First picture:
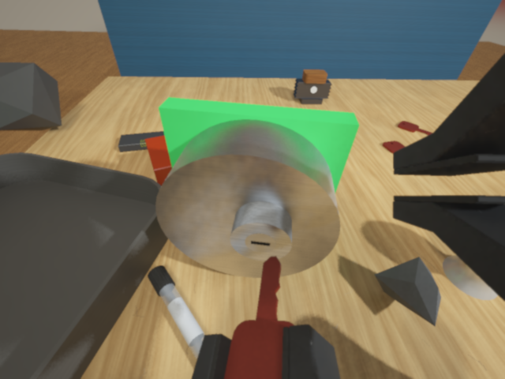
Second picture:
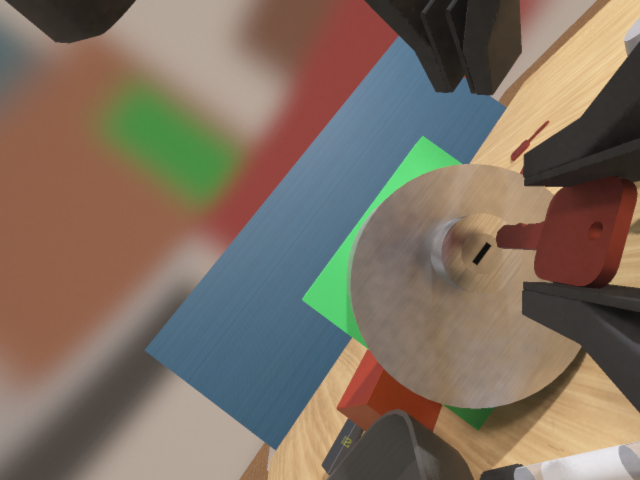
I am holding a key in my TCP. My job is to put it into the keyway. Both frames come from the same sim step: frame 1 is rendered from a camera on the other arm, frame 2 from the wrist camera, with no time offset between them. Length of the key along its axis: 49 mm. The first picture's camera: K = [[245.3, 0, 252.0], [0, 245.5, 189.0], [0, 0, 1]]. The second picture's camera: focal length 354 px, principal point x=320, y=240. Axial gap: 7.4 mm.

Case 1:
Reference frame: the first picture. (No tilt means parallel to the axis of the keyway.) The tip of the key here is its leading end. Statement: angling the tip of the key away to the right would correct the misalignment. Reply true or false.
false
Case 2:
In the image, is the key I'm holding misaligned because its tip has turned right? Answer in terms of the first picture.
Yes
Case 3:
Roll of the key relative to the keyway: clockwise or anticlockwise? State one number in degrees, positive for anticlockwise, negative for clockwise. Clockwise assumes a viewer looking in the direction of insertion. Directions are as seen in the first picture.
22
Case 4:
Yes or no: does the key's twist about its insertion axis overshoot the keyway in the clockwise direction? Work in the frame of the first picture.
No
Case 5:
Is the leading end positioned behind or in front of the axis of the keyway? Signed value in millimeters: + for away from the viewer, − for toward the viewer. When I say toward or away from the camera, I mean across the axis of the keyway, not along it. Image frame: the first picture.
-1.3
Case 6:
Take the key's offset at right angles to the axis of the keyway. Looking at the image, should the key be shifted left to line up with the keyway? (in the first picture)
Yes
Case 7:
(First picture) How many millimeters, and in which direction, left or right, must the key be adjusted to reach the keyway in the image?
6.4 mm, left
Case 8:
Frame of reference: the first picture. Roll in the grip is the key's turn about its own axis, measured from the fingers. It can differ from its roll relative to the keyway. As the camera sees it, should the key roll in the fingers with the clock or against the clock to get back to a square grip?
against the clock
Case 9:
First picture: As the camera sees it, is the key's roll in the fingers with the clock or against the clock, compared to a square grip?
with the clock
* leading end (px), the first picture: x=273, y=257
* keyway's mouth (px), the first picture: x=260, y=243
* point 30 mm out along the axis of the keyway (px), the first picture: x=252, y=311
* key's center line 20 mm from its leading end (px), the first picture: x=269, y=304
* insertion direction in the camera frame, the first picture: [0.12, -0.66, 0.74]
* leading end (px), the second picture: x=499, y=235
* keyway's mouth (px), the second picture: x=481, y=253
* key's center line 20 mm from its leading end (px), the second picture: x=533, y=234
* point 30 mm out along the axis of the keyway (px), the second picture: x=530, y=255
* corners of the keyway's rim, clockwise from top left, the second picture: x=486, y=241, x=491, y=245, x=477, y=265, x=471, y=261
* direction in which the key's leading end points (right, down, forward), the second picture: [0.04, 0.00, 1.00]
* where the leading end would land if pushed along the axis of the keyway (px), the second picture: x=489, y=236
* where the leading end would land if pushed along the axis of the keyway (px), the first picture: x=274, y=243
